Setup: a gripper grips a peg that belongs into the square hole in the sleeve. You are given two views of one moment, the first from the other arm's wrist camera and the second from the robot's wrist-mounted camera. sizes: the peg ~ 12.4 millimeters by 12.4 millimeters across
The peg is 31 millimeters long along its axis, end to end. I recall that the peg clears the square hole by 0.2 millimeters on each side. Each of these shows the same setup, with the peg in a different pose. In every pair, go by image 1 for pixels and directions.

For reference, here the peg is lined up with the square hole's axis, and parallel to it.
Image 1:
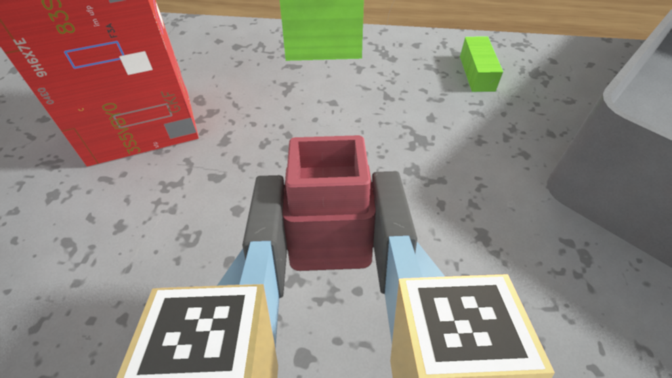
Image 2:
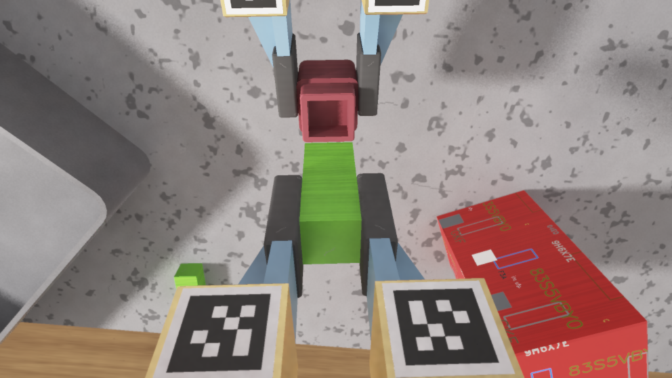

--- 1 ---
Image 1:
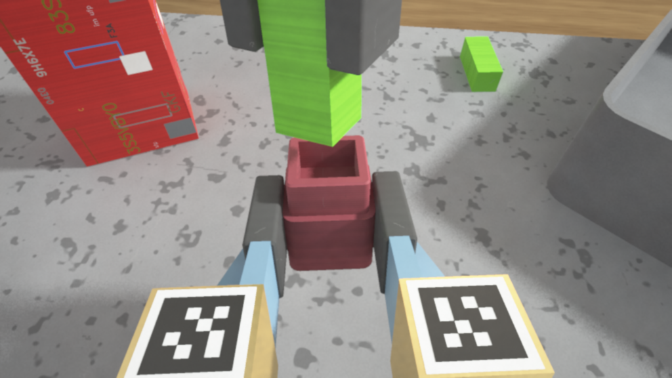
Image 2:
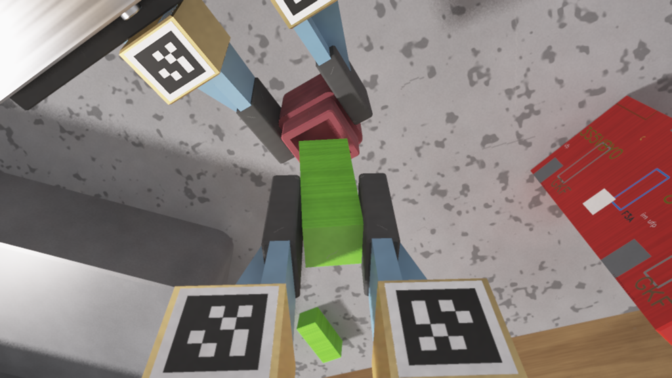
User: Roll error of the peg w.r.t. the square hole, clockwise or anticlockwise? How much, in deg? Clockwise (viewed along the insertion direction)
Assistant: 30 degrees clockwise

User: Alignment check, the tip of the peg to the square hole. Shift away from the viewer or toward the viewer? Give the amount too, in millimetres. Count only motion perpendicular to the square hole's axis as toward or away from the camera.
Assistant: 0.8 mm away

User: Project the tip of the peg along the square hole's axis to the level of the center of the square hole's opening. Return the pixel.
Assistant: (321, 160)

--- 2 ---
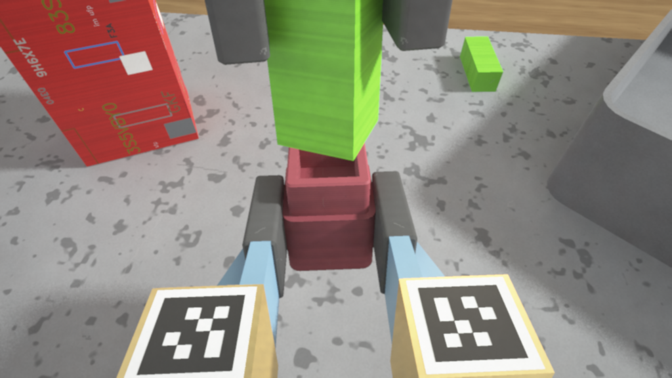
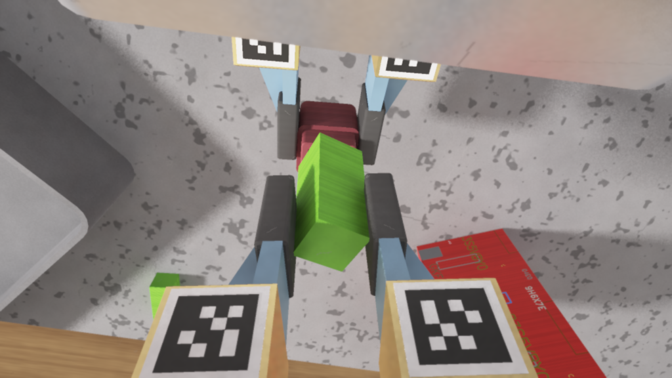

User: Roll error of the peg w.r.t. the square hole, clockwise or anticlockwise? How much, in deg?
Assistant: 23 degrees clockwise

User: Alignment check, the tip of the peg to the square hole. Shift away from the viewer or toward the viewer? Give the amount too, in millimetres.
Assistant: 14.4 mm away

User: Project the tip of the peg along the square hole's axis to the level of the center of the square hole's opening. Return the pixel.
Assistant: (331, 205)

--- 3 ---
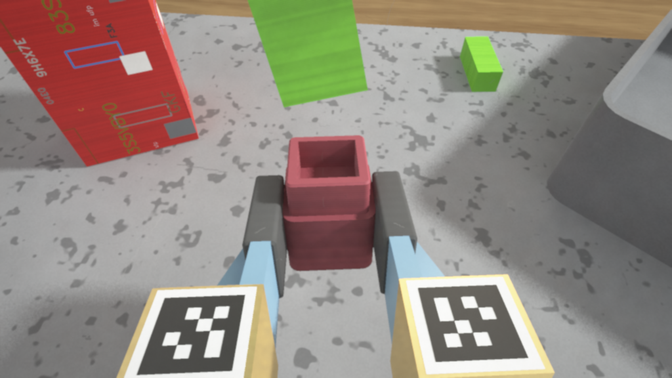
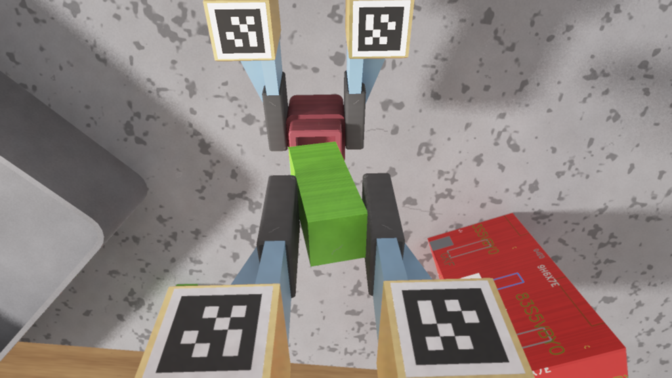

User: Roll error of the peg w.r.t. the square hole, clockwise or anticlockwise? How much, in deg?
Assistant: 0 degrees

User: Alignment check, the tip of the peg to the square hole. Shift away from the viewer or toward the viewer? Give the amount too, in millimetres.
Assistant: 10.9 mm away

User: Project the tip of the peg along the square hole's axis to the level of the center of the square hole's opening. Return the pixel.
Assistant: (328, 193)

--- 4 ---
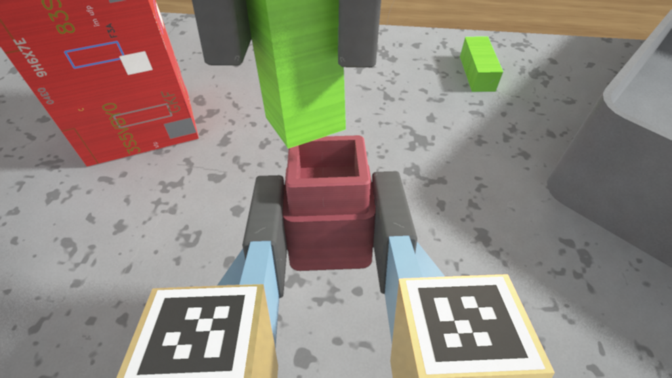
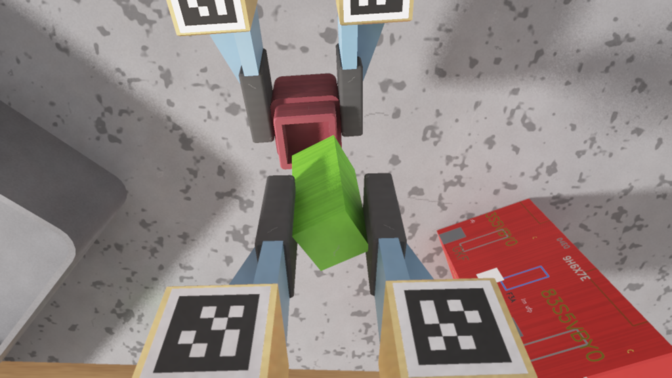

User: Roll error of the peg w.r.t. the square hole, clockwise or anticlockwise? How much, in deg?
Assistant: 25 degrees anticlockwise

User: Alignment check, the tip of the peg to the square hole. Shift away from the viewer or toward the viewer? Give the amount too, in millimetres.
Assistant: 1.9 mm toward

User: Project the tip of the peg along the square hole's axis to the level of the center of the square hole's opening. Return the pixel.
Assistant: (307, 153)

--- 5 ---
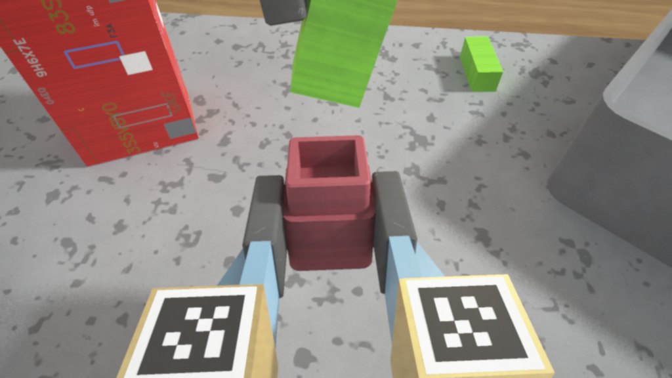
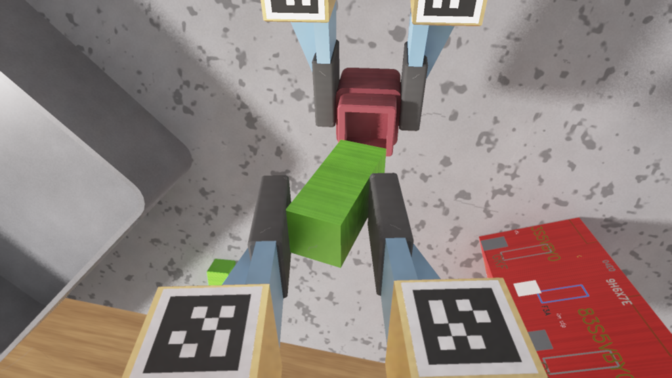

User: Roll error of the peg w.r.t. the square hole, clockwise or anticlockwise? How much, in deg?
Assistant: 0 degrees

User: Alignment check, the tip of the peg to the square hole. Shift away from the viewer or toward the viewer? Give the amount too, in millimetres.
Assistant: 0.1 mm away

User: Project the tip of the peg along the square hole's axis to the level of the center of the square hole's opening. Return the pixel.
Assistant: (327, 158)
